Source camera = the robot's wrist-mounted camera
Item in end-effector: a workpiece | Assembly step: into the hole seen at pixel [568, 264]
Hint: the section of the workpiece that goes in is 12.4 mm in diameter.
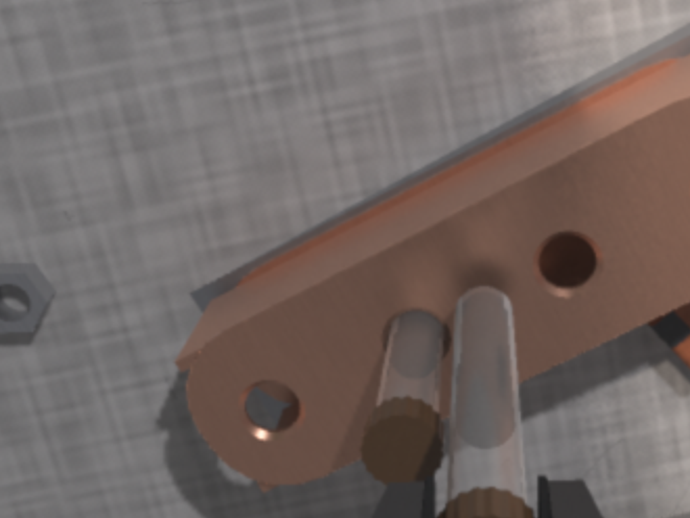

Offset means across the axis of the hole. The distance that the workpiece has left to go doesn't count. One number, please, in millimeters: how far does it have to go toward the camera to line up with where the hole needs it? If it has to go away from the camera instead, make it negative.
+5.7 mm
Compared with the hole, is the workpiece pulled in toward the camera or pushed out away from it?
Pushed out
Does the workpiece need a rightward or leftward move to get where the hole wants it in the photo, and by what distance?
Rightward, 19.6 mm
